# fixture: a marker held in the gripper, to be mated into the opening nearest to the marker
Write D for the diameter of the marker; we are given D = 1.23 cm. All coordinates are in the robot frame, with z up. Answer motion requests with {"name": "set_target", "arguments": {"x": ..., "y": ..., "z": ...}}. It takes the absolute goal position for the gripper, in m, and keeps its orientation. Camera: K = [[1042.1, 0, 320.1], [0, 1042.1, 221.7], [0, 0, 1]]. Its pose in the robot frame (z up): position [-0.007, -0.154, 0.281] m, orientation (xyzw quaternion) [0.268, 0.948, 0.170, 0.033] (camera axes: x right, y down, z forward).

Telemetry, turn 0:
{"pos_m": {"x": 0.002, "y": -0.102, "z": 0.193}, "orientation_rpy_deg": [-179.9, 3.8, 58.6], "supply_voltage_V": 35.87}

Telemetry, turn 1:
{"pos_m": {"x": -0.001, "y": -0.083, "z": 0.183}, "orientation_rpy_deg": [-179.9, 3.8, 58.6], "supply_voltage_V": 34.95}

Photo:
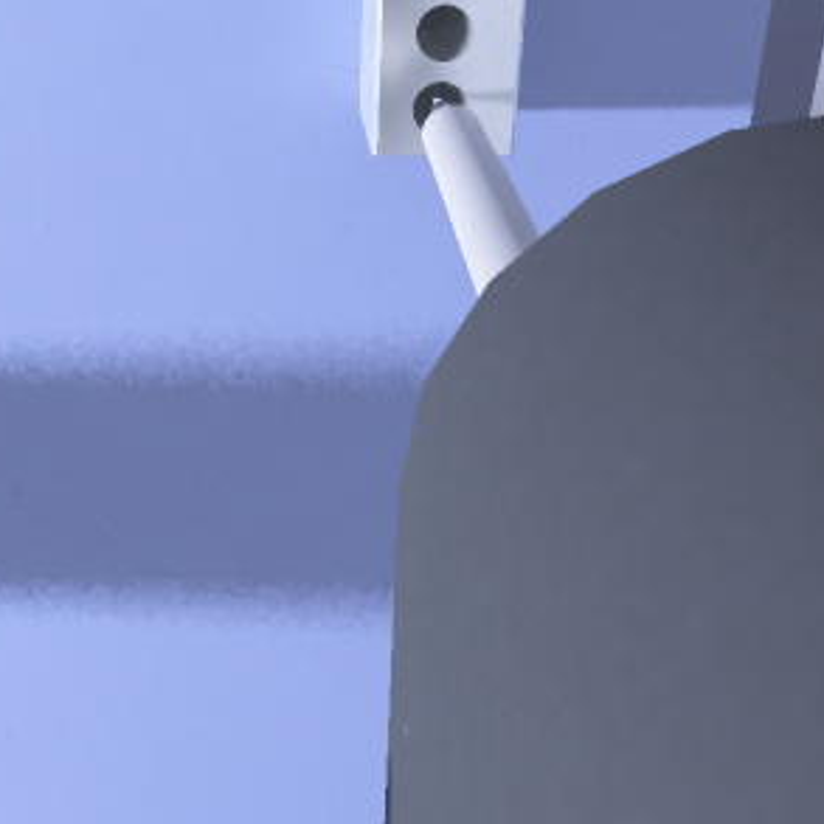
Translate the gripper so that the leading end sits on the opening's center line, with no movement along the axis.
{"name": "set_target", "arguments": {"x": -0.001, "y": -0.080, "z": 0.183}}
